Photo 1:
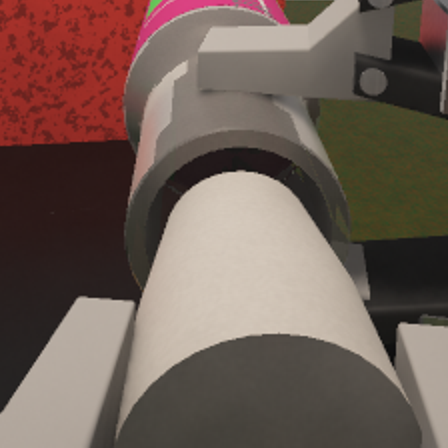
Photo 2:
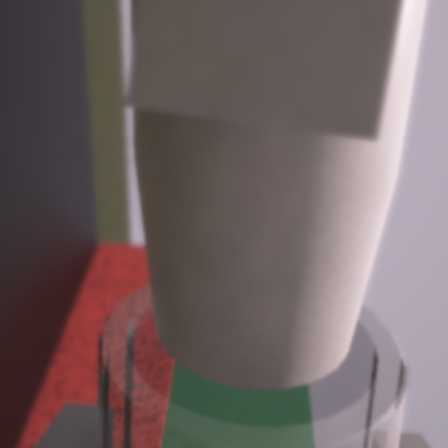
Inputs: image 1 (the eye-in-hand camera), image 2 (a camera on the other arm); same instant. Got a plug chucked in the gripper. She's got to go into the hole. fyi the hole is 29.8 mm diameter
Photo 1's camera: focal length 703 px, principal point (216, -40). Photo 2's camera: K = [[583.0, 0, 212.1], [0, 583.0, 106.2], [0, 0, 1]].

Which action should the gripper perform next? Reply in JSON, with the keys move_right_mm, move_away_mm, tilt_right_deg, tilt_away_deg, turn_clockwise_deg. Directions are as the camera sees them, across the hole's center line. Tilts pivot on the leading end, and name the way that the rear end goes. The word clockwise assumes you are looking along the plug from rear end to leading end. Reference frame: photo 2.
{"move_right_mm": 0.0, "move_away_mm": -0.2, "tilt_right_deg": 0, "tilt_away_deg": 0, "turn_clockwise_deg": 0}
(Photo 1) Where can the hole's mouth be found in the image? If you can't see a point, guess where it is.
(238, 236)
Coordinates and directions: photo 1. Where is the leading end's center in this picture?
(238, 240)
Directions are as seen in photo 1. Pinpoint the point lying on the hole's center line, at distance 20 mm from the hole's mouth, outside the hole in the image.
(249, 318)
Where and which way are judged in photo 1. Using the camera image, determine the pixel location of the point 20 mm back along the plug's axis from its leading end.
(249, 325)
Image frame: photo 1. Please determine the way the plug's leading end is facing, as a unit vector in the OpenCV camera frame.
[-0.04, -0.15, 0.99]
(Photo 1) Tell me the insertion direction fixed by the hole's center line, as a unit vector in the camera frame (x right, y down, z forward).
[-0.04, -0.15, 0.99]
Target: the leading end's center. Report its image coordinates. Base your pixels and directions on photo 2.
(251, 324)
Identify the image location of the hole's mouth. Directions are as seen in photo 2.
(250, 335)
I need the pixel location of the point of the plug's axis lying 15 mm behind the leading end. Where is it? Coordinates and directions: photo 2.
(259, 206)
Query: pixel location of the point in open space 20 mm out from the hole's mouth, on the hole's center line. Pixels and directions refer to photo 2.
(262, 177)
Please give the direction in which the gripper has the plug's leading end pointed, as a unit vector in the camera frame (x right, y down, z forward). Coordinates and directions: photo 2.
[-0.05, 0.98, 0.21]
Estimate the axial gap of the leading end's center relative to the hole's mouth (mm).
1.5
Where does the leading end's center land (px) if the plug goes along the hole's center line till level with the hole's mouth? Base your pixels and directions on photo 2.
(250, 334)
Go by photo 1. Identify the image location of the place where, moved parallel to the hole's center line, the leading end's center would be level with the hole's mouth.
(237, 235)
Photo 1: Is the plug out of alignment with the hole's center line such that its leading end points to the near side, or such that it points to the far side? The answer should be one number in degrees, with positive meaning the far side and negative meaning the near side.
0
